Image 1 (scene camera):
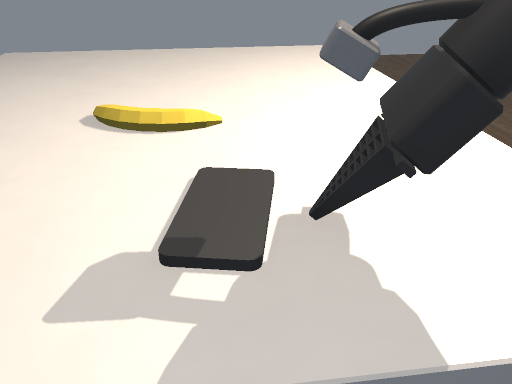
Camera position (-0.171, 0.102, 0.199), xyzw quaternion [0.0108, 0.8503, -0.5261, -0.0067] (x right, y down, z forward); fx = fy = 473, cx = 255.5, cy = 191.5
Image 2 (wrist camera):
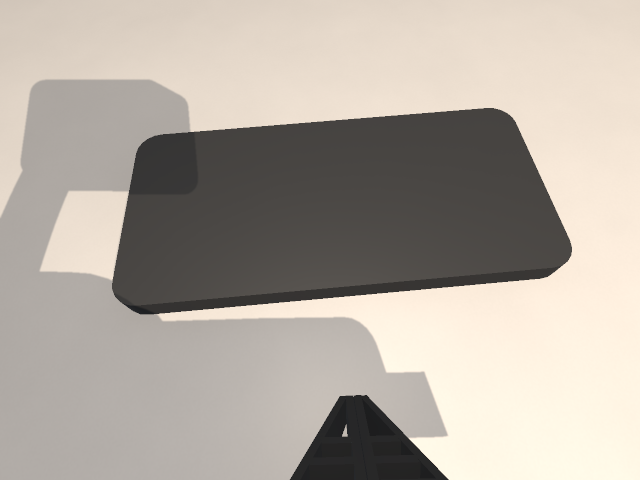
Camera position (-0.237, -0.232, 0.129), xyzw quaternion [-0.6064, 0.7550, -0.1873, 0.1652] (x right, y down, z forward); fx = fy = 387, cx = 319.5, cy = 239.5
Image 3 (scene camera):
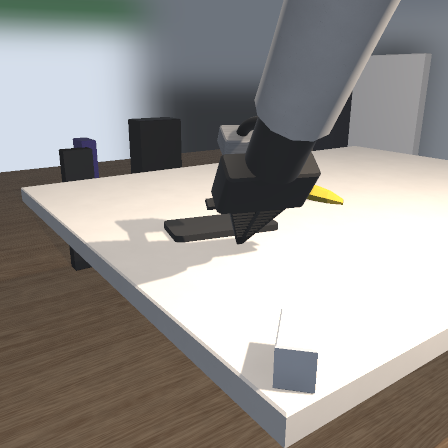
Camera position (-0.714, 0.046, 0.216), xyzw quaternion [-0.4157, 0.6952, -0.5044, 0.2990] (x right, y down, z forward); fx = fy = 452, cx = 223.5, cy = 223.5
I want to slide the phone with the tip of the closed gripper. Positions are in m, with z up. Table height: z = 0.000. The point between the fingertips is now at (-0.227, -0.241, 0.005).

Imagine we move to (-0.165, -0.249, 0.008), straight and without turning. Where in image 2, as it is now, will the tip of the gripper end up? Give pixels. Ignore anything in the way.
(333, 220)

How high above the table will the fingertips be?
0.008 m

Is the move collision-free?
No.

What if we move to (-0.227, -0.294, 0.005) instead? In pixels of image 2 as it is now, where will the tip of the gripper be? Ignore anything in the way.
(522, 367)
